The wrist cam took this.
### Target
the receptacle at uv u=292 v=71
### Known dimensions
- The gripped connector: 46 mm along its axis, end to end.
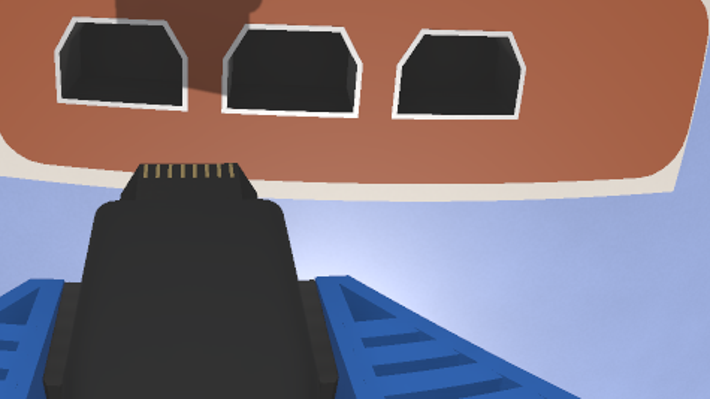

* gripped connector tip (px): (188, 200)
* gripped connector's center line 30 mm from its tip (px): (190, 348)
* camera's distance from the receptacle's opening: 10.5 cm
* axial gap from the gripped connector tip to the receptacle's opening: 0.014 m
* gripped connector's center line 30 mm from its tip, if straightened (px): (153, 335)
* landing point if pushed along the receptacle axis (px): (199, 157)
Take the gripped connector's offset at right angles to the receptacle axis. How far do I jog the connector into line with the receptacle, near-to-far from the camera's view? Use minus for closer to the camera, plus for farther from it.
-17 mm
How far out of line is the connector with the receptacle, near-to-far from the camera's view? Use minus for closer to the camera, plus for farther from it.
+17 mm
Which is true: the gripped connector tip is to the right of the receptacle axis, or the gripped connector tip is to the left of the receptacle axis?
left
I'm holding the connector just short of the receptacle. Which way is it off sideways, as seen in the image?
Left.
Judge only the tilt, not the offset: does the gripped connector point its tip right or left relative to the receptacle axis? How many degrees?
left, 8°
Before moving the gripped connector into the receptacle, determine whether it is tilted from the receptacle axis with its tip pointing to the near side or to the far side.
near side
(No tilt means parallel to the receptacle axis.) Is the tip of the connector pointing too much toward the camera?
Yes
